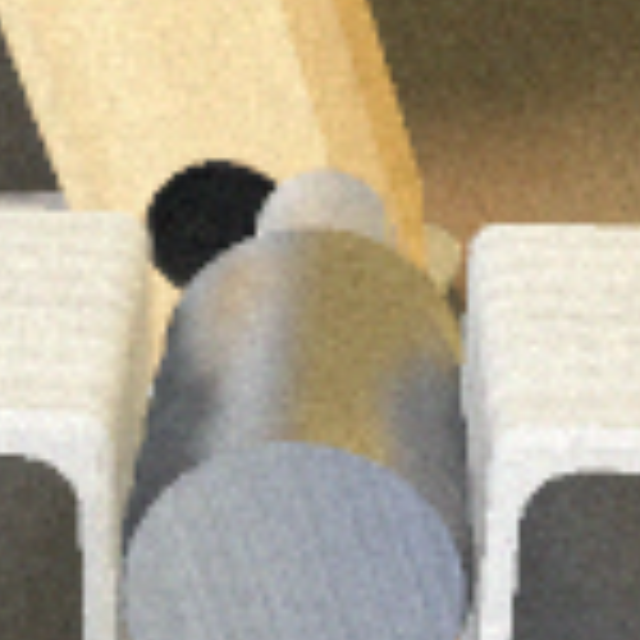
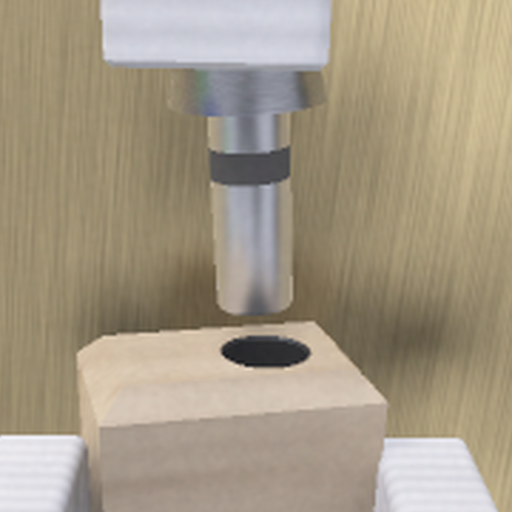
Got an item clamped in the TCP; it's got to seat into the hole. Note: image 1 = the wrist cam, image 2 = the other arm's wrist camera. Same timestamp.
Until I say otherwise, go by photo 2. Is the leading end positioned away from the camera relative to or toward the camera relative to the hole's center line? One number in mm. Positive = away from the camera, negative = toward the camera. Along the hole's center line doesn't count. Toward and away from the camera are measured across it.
5.6
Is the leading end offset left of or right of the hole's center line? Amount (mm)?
Left, 1.1 mm
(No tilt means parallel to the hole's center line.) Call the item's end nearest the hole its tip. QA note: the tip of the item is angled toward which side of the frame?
Right
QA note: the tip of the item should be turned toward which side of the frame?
Left
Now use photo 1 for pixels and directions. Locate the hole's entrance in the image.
(220, 232)
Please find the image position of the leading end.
(325, 232)
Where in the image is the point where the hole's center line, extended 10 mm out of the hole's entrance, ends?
(210, 314)
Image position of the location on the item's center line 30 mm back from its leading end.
(302, 490)
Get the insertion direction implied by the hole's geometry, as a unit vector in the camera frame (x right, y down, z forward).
[0.01, -0.46, 0.89]
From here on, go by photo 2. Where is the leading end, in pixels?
(255, 303)
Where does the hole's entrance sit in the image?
(265, 351)
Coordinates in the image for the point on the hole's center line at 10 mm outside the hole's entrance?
(269, 241)
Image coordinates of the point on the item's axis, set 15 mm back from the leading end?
(249, 137)
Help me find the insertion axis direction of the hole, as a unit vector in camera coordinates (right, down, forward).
[-0.02, 0.87, 0.50]
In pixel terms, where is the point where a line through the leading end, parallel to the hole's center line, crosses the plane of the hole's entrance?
(254, 329)
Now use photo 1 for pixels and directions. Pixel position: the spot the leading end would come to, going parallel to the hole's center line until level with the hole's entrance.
(325, 212)
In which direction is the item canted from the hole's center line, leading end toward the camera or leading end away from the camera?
Away
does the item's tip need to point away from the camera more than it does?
no
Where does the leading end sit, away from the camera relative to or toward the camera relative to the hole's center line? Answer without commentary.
Toward
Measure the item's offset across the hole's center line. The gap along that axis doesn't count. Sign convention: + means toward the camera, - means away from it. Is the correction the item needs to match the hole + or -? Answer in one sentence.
The correction is -.
